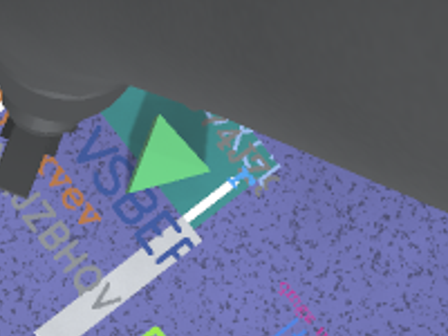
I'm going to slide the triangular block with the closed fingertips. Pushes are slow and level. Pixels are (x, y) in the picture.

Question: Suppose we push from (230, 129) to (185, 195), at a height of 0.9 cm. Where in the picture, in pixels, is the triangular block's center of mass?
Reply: (163, 160)

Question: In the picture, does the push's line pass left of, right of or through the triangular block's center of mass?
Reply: Right of it

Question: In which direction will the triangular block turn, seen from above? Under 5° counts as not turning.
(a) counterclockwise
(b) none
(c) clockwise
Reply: c
